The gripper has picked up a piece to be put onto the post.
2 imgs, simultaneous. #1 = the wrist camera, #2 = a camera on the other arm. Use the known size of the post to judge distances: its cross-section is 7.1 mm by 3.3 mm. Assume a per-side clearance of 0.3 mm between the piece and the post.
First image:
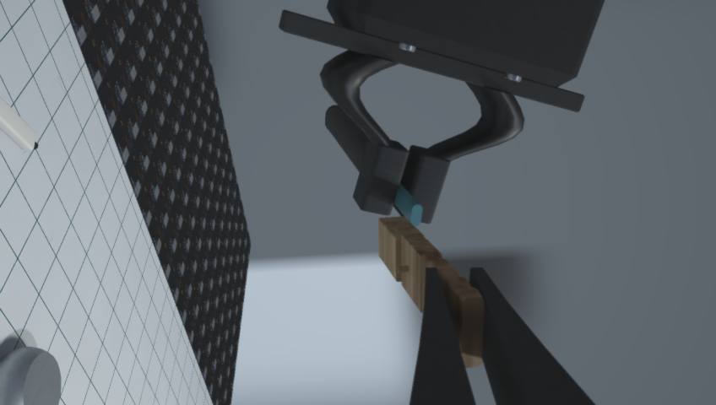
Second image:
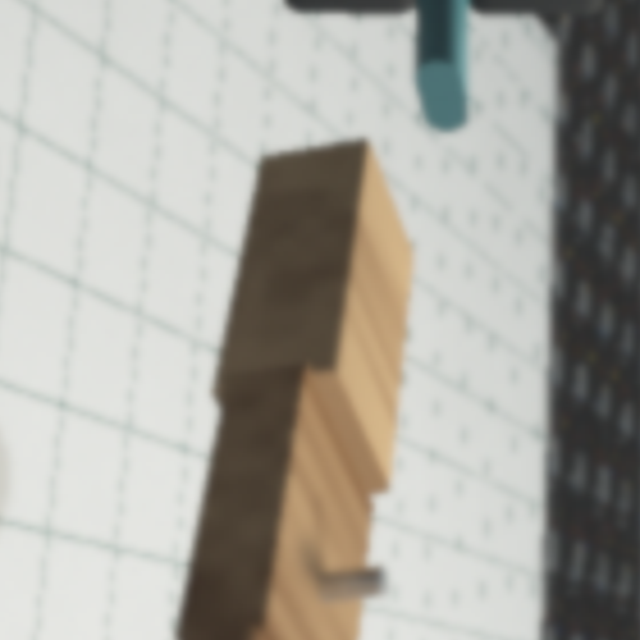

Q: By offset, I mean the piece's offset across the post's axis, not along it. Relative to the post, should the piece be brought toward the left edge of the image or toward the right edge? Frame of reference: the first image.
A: It should be brought toward the right edge.
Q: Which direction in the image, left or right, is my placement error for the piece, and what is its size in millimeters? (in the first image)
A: Left, 8.9 mm
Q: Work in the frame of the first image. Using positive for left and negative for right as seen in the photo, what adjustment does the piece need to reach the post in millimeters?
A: -8.9 mm
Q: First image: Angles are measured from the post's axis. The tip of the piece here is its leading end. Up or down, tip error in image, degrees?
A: Down 6.4°
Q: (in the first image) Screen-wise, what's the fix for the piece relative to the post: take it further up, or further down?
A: Take it further up on the screen.
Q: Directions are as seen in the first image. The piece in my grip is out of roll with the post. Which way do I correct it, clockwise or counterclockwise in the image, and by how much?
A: Clockwise, by 5.5°.
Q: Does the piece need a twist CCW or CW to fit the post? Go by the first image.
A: It needs a 5.5° twist CW.
